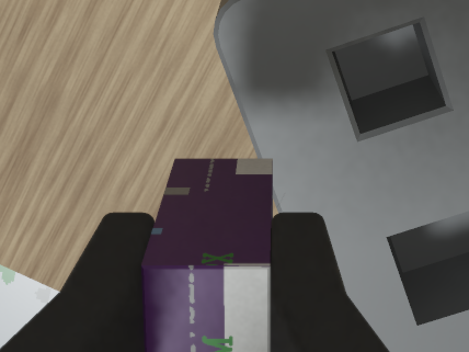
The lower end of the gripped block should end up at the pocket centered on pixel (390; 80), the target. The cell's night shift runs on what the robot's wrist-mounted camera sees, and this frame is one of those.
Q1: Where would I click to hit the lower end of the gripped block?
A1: (224, 203)
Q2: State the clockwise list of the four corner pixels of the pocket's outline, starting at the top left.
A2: (332, 53), (420, 23), (447, 107), (360, 135)
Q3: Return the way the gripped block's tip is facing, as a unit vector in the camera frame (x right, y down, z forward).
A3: [0.01, -0.26, 0.96]
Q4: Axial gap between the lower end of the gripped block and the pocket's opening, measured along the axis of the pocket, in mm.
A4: 36.4 mm
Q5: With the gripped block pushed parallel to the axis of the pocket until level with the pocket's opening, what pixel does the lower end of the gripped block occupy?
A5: (232, 142)
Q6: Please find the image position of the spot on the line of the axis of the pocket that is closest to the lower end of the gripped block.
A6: (411, 131)
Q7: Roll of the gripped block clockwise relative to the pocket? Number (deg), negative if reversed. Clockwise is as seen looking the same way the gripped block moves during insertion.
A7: 19
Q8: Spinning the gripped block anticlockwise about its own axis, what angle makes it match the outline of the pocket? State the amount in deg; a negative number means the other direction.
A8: 19
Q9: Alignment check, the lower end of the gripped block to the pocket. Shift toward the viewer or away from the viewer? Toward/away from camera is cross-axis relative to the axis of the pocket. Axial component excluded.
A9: toward
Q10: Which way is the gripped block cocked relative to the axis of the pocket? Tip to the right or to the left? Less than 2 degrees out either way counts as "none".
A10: none
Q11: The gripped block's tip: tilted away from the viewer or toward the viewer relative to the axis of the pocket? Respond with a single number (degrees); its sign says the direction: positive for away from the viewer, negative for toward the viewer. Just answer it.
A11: 1
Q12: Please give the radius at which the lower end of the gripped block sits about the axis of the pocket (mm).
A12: 38.5
